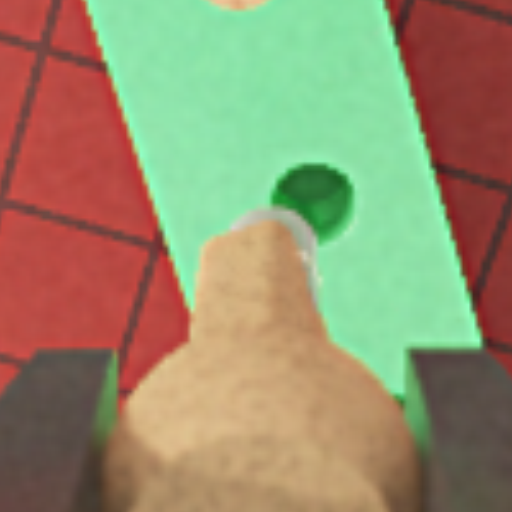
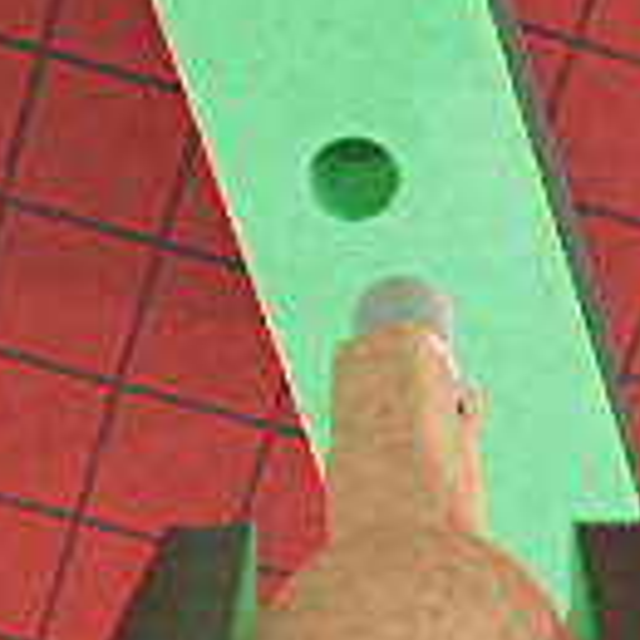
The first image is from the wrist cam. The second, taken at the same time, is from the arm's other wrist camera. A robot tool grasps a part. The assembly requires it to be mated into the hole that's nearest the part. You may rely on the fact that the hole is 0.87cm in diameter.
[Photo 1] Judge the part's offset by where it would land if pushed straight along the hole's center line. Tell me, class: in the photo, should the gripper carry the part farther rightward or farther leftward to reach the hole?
It should carry it farther rightward.

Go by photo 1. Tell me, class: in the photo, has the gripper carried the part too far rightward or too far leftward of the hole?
It has carried it too far leftward.

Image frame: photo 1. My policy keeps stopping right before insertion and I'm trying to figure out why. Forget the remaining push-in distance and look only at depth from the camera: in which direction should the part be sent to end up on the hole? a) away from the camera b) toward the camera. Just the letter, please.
a

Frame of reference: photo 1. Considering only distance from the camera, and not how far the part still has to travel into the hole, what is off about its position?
It is too close to the camera
